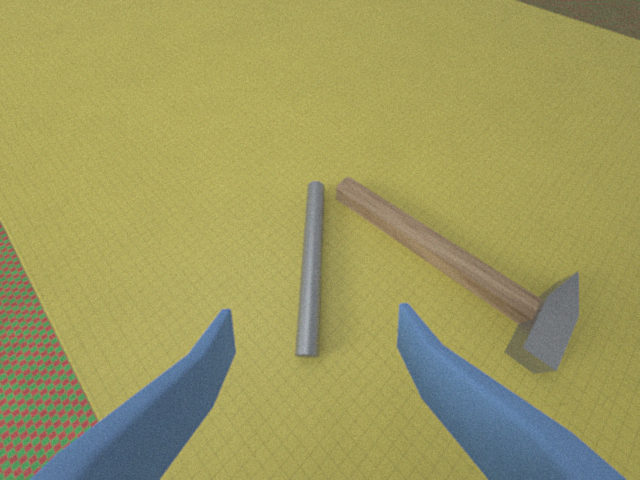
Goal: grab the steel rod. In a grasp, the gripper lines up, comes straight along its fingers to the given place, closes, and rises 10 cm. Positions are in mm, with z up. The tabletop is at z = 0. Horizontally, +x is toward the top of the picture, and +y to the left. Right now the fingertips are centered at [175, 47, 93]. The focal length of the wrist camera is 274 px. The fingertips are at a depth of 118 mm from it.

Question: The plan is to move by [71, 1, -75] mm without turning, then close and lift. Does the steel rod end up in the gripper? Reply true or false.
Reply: true

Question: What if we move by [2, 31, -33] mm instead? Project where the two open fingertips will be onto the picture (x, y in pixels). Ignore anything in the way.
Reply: [192, 340] and [324, 336]

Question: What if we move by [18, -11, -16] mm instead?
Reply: [269, 302] and [406, 298]

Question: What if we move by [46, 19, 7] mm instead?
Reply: [206, 233] and [350, 229]

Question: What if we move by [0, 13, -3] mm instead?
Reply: [206, 333] and [367, 328]
